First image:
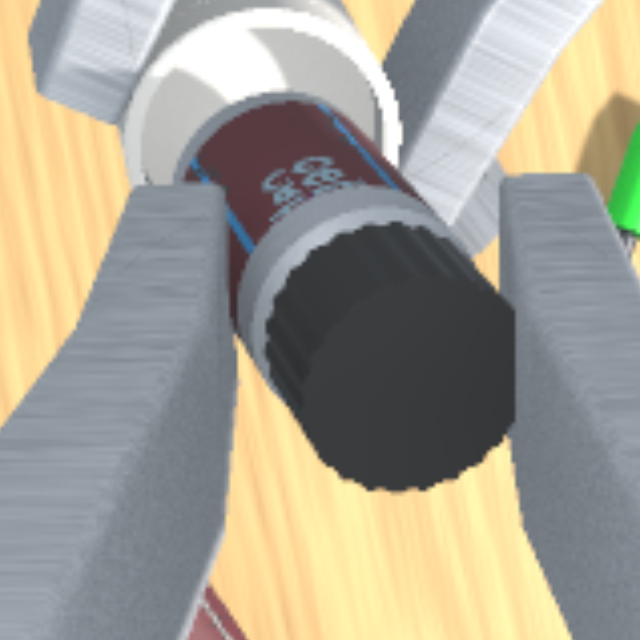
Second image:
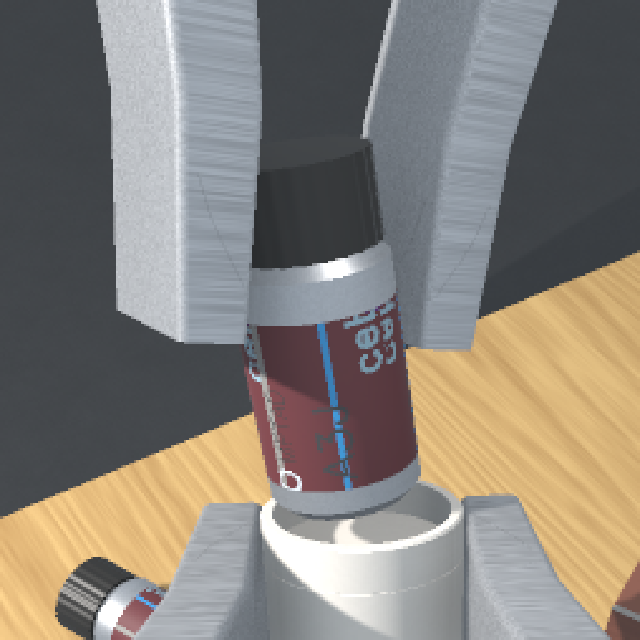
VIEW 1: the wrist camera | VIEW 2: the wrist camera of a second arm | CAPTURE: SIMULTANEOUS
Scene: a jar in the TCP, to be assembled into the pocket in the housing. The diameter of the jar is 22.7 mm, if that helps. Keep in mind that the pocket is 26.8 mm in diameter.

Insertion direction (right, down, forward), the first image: [-0.22, -0.46, 0.86]
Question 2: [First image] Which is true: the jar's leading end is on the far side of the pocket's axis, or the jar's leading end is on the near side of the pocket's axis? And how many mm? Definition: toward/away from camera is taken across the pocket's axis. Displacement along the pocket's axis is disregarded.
Far side, 3.9 mm
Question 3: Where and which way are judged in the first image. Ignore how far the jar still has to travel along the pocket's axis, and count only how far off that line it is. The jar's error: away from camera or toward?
Away from the camera.
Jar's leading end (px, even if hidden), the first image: (268, 184)
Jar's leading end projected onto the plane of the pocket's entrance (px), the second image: (348, 500)
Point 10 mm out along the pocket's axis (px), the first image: (277, 179)
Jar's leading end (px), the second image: (347, 491)
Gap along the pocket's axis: 1.4 mm
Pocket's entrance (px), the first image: (264, 145)
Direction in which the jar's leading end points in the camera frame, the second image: [0.12, 0.85, 0.51]
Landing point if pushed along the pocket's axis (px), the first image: (267, 179)
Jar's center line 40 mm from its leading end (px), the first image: (386, 343)
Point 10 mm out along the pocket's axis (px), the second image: (359, 444)
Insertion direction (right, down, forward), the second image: [0.01, 0.89, 0.45]
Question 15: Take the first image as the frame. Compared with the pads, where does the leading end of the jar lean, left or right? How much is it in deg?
Left, 17.4°
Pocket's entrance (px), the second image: (362, 508)
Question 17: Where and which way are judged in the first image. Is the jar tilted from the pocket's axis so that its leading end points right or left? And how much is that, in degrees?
Left, 7.3°
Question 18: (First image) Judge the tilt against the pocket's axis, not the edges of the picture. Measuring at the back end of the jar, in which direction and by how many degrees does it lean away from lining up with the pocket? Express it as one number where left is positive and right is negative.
-7.3°
